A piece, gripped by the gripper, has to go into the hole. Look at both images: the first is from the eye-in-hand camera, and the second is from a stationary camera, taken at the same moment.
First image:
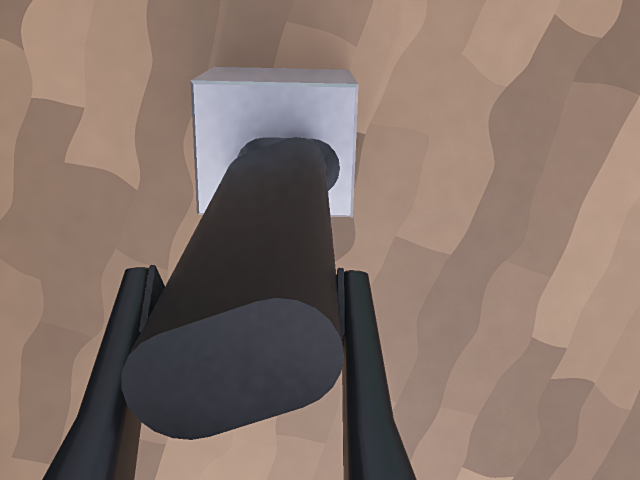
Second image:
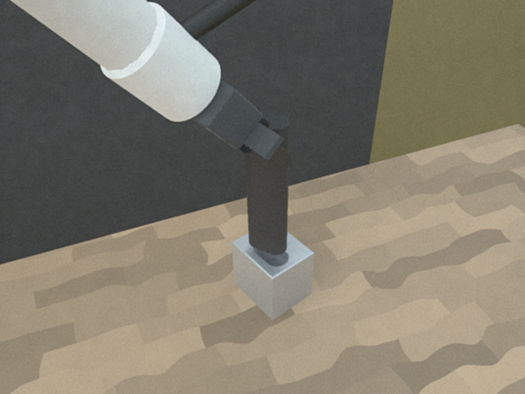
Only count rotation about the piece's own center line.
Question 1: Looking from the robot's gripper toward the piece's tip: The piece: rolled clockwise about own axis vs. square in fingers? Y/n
No

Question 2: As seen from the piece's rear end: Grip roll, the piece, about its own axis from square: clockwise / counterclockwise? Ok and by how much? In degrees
Counterclockwise, 21.0°

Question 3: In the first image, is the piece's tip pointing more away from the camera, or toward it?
Away

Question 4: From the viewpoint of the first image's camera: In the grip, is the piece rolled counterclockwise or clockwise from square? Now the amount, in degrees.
Counterclockwise, 21.0°

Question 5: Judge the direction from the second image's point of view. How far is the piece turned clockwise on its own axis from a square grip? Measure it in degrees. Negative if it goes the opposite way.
-21.0

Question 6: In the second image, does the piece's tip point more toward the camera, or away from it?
Away
